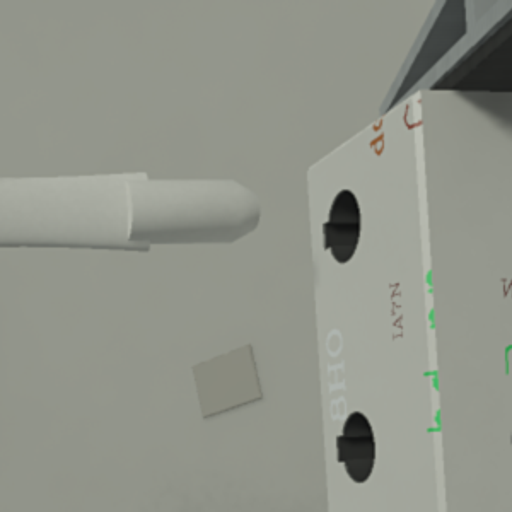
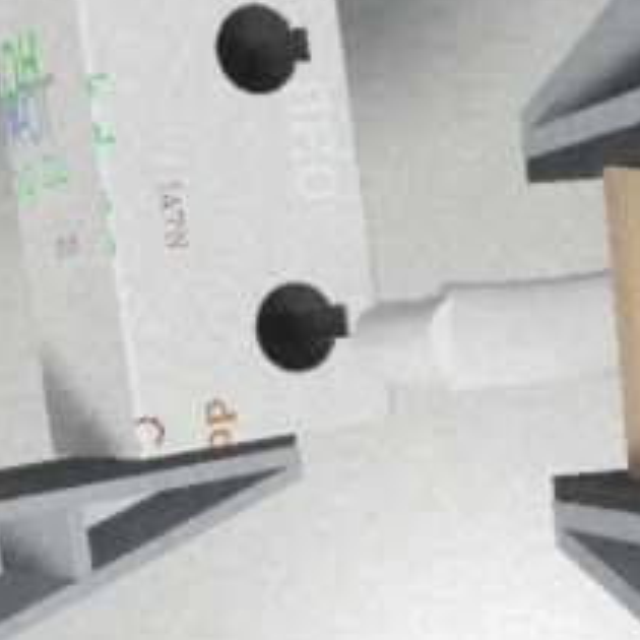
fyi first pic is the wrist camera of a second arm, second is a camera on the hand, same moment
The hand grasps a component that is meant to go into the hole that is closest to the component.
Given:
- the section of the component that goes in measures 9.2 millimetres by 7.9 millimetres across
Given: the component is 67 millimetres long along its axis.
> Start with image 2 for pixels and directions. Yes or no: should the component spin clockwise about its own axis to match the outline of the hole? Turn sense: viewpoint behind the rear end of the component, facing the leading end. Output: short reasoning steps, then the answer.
Across its leading end, its midline runs from [370, 319] to [374, 368]
Matched to the hole, that would run from [368, 319] to [375, 367]
So it's rolled about 4° clockwise
So: No
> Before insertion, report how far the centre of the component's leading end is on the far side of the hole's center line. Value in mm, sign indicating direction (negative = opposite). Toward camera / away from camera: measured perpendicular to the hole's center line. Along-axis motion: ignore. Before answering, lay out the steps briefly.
Image 2: leading end at [372, 343], hole at [296, 327]
Image 1: leading end at [253, 211], hole at [343, 226]
Let g be the gap along the axis, d the offset away from image 2's camera, and s the offset downward in image 2
s ≈ 2.4 mm
In image 2 it looks 7.1 mm out along the axis: 0.45 g + 0.89 d - 0.01 s = 7.1
In image 1 it looks 11.6 mm out along the axis: 0.89 g + 0.45 d + 0.09 s = 11.6
Solving: g = 11.7 mm, d = 2.1 mm
So: 2.1
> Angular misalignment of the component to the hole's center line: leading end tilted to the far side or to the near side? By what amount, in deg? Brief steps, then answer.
Leading end at [372, 343]
30 mm back along its center line: [550, 328]
If it were straight, that would be at [550, 328]
The difference has a component of 0.0 px to the far side
At about 10.33 px/mm, that's 0.0 / 10.33 = 0.0 mm
Its rear end leans asin(0.0 / 30) = 0° that way
So: 0 degrees
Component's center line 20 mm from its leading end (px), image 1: [105, 212]
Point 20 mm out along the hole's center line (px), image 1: [200, 227]
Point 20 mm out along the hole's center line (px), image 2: [393, 316]
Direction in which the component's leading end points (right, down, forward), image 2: [-0.31, 0.03, 0.95]
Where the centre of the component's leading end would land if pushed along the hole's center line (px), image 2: [316, 348]
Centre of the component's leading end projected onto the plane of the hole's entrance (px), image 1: [335, 211]
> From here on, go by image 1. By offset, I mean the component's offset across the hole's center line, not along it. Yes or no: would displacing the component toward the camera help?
Yes
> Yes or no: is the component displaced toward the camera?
No
